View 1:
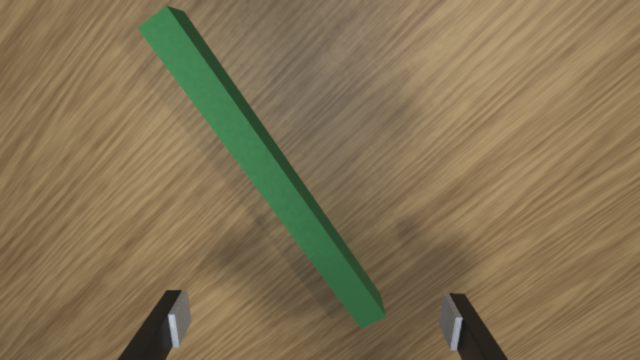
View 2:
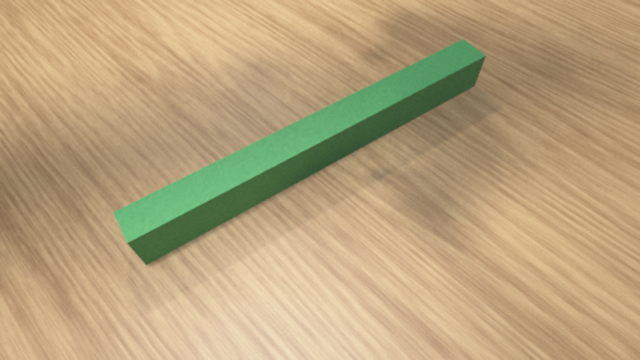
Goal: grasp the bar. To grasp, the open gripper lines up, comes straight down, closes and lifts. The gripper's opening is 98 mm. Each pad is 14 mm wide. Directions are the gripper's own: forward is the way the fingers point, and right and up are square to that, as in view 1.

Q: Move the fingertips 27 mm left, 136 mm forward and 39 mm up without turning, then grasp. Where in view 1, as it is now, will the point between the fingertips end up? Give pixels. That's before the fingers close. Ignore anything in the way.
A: (280, 134)

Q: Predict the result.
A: It swings in the fingers, since they grip too far from its center of mass.

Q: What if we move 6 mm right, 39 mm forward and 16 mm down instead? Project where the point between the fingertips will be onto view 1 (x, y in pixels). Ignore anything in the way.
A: (327, 282)

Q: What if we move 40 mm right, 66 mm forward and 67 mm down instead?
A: (379, 327)

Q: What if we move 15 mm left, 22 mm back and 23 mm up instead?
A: (268, 292)

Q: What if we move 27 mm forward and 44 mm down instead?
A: (315, 344)

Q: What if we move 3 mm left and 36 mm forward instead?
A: (309, 257)

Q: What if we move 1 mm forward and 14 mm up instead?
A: (316, 274)

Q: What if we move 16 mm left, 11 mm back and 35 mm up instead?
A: (267, 240)

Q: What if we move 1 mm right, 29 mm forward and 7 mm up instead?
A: (317, 252)
